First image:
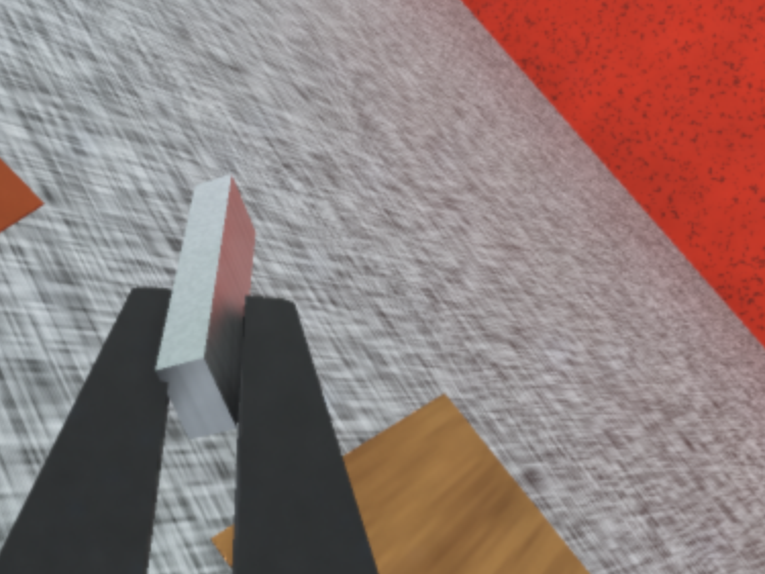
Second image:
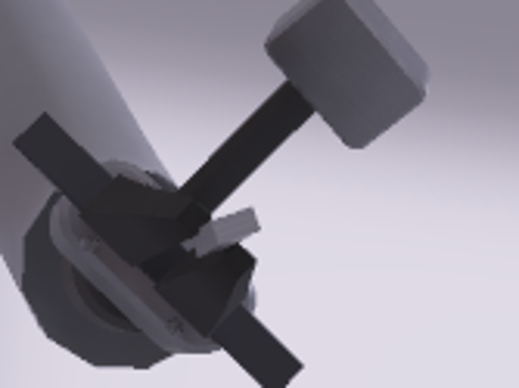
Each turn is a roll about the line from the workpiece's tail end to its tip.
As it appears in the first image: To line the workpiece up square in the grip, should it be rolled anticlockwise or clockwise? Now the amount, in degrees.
25° clockwise
